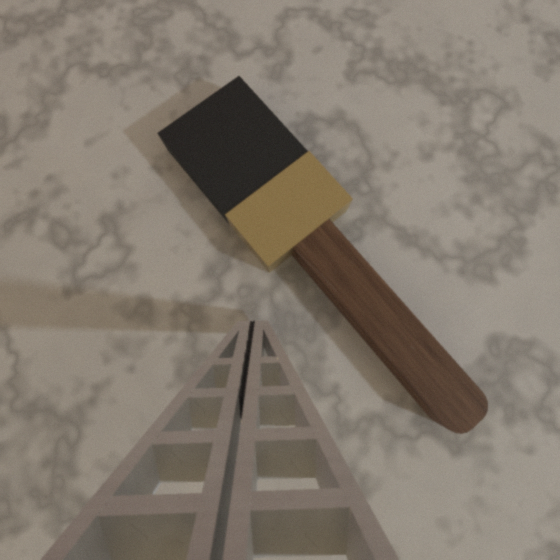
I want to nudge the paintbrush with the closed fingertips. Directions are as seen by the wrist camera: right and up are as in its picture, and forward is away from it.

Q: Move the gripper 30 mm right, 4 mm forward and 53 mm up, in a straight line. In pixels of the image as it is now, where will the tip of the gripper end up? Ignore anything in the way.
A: (329, 193)

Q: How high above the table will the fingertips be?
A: 10 mm

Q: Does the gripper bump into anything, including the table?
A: Yes.
